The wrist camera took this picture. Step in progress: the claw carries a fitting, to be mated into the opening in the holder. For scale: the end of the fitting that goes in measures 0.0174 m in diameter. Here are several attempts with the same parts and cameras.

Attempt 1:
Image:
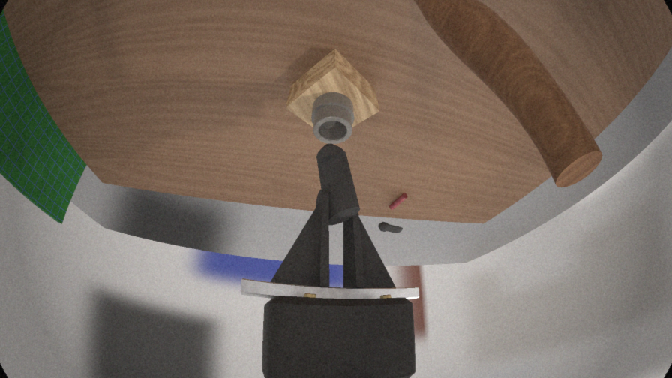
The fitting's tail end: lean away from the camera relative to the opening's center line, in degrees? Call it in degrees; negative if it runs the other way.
-4.1
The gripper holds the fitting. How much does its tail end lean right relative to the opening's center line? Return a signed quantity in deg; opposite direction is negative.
+8.8
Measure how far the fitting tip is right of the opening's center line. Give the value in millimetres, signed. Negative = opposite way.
-2.2
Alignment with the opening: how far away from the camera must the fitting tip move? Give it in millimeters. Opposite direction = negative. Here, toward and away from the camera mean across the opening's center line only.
-1.2
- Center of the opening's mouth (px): (332, 131)
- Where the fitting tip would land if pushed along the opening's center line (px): (329, 132)

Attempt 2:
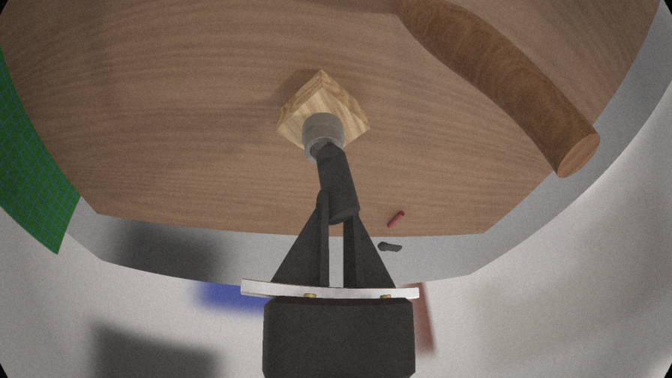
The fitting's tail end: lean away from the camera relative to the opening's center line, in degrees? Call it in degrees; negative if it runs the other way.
+2.1
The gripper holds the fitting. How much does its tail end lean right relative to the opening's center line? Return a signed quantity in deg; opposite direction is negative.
+5.9
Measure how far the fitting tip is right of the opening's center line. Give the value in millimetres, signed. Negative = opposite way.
+2.8
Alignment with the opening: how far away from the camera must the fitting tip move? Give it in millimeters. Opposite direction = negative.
+6.0
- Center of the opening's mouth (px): (324, 152)
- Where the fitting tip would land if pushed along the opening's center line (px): (327, 145)

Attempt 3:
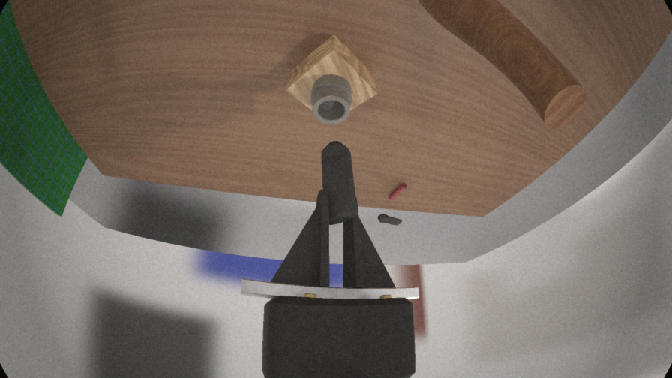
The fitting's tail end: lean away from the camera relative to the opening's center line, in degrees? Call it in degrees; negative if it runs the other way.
+1.0
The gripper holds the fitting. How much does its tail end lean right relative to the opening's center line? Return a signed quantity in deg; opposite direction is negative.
+2.7
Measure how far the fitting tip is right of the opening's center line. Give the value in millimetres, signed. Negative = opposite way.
+2.6
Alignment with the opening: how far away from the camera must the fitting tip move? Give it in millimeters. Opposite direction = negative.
-4.9
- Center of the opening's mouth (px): (331, 111)
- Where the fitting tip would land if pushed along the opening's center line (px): (335, 116)
